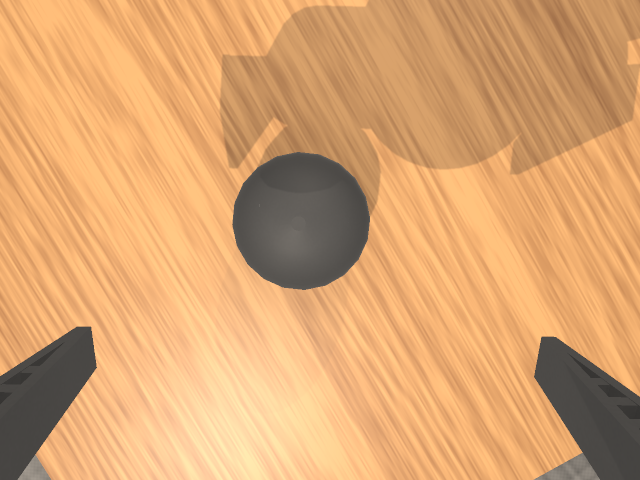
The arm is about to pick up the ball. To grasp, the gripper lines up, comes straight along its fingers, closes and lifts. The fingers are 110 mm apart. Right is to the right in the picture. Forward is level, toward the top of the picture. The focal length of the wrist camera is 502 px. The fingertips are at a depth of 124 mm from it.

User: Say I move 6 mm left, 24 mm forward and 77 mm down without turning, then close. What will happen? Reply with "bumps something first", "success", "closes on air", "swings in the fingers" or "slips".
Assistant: success
